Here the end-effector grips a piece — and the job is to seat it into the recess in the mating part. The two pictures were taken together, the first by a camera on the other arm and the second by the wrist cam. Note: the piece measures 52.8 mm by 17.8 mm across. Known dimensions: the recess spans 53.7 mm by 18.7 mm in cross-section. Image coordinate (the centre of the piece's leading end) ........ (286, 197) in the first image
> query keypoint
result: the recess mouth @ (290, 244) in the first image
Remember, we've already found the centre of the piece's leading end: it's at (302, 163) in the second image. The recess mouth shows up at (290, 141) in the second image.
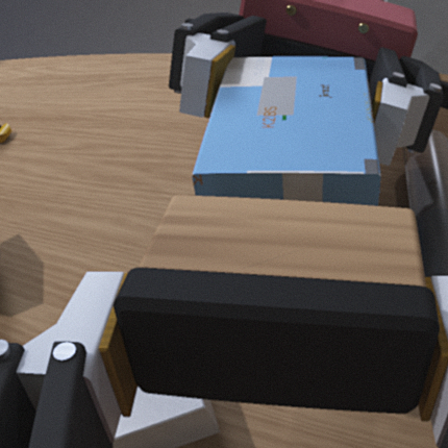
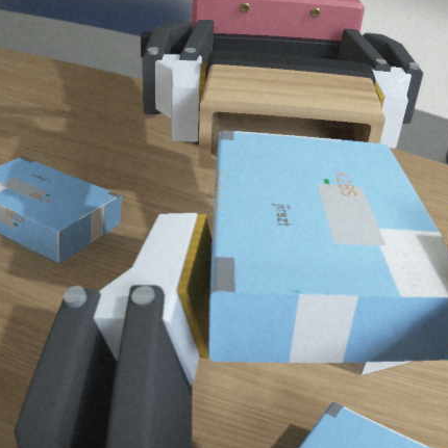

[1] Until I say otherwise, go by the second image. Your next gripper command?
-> Swing the piece's rear end 4 deg left and 8 deg away from the camera, pivoting on its leading end. Shift the piece 3.5 mm left and 2.6 mm away from the camera. Then push it straight in.

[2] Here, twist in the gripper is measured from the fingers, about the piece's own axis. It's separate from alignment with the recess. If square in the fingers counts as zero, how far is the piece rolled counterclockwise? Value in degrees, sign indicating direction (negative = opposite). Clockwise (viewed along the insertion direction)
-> -11
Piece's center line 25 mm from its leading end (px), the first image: (290, 148)
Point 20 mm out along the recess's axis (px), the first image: (297, 204)
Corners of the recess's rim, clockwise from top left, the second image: (212, 111), (372, 124), (362, 169), (210, 159)
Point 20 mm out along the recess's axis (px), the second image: (291, 174)
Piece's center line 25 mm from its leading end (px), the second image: (312, 202)
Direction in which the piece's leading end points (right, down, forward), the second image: [-0.20, -0.54, 0.82]
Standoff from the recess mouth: 18.2 mm
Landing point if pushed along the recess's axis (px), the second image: (299, 133)
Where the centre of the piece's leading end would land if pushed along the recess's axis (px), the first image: (279, 233)

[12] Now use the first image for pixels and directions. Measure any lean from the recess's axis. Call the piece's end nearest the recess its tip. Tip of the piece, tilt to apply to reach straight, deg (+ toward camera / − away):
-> 8°

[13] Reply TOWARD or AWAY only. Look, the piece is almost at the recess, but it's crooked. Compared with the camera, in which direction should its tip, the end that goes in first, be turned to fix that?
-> TOWARD
